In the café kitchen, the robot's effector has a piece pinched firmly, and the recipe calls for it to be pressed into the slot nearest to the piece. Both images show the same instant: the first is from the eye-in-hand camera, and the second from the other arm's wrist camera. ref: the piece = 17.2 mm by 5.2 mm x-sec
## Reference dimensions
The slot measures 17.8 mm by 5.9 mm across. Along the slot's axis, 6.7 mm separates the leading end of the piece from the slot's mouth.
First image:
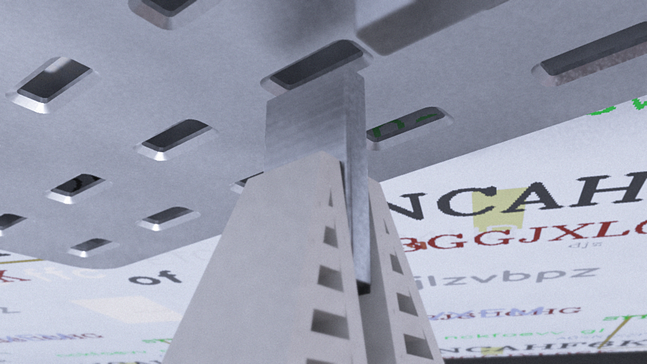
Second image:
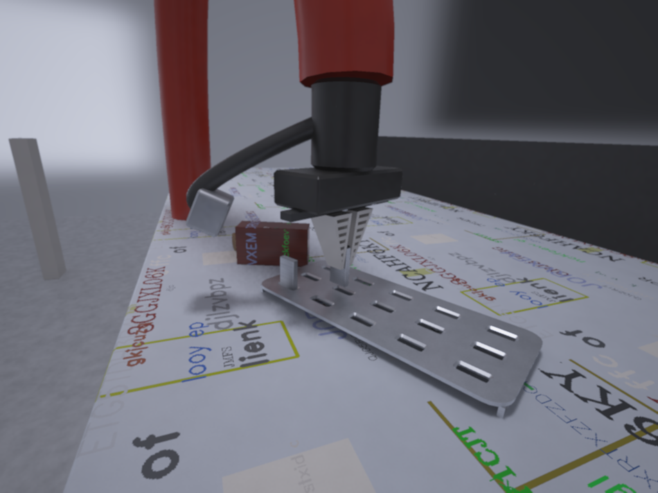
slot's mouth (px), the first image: (315, 72)
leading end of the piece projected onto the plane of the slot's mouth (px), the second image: (338, 290)
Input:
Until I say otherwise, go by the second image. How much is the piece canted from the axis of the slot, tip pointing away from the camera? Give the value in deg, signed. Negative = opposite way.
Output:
0
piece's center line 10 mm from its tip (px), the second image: (339, 272)
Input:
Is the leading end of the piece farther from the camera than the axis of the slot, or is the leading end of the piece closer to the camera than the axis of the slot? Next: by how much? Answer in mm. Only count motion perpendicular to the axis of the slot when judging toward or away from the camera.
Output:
closer, 1.0 mm
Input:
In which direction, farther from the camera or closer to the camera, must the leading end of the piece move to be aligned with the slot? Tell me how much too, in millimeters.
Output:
farther, 1.0 mm
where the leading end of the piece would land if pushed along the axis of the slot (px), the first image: (314, 56)
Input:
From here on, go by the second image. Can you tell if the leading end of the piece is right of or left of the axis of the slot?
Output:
left
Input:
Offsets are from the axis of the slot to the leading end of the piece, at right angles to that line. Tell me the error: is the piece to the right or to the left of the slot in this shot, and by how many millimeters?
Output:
To the left, 4.6 millimeters
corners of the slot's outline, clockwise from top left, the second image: (333, 288), (338, 286), (354, 292), (349, 294)
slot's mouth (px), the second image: (343, 290)
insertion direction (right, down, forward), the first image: [0.00, -0.91, 0.41]
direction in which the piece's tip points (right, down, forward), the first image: [0.00, -0.91, 0.41]
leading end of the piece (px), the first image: (313, 90)
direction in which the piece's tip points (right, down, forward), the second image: [-0.04, 0.95, 0.32]
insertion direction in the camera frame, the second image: [-0.04, 0.95, 0.32]
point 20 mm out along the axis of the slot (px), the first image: (314, 176)
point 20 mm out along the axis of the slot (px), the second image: (345, 268)
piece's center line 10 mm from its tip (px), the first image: (313, 145)
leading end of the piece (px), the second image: (338, 283)
